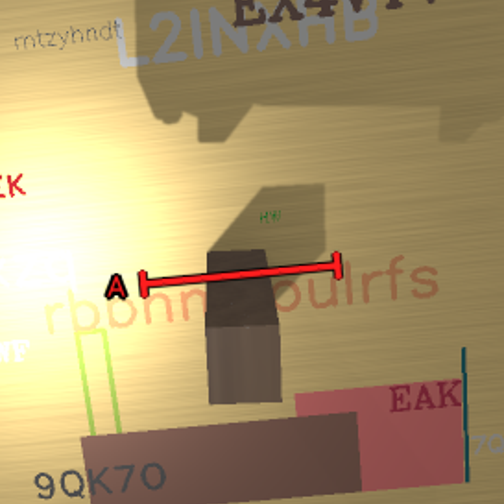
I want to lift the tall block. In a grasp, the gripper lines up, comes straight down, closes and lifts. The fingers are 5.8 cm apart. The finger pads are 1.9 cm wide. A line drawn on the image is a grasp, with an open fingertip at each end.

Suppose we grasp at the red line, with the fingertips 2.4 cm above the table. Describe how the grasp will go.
It's held firmly, and lifts cleanly.
